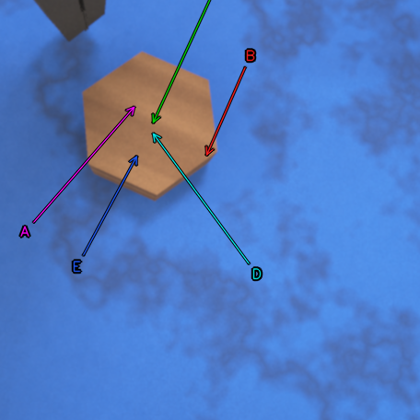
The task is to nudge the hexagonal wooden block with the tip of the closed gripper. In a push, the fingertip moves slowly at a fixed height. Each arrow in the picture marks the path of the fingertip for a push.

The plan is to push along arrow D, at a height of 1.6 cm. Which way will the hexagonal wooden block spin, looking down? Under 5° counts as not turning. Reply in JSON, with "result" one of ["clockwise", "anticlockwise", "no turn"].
{"result": "no turn"}
